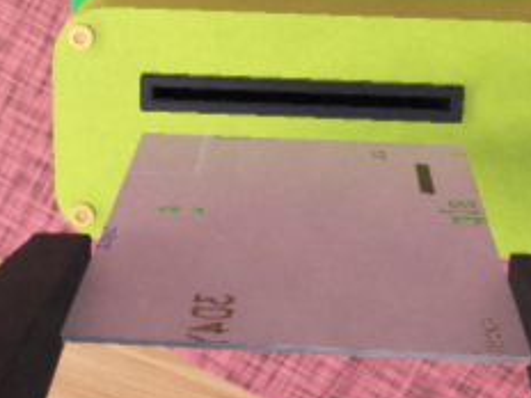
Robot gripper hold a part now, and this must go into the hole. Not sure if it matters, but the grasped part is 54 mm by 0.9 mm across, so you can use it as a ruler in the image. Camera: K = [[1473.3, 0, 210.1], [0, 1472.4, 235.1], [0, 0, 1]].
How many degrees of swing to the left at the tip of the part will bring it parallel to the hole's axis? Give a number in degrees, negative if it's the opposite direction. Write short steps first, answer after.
Tip at (301, 140)
50 mm back along its center line: (298, 242)
If it were straight, that would be at (297, 242)
The difference has a component of 0.9 px to the right
At about 7.3 px/mm, that's 0.9 / 7.3 = 0.1 mm
Its tail end leans asin(0.1 / 50) = 0° that way
=> 0
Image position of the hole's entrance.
(300, 99)
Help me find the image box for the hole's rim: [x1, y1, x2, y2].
[153, 88, 449, 111]
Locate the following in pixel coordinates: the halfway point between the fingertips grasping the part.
(297, 259)
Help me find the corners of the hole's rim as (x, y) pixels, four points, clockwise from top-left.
(153, 88), (449, 99), (448, 111), (153, 99)
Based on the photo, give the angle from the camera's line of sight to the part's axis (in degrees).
16 deg
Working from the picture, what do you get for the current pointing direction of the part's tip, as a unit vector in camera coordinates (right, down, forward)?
[0.07, -0.34, 0.94]
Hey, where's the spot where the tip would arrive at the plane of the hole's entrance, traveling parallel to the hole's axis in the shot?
(303, 101)
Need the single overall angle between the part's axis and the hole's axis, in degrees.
0 deg
